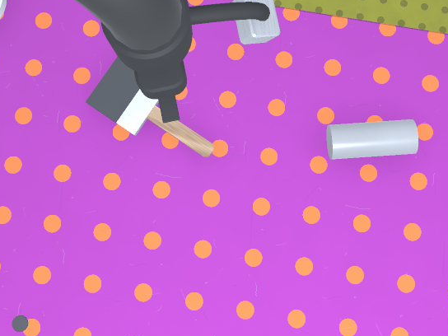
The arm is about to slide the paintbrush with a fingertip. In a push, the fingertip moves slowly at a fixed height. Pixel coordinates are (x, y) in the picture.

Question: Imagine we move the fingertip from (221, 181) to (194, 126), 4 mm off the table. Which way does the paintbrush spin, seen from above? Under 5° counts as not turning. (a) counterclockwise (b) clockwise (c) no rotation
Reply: a
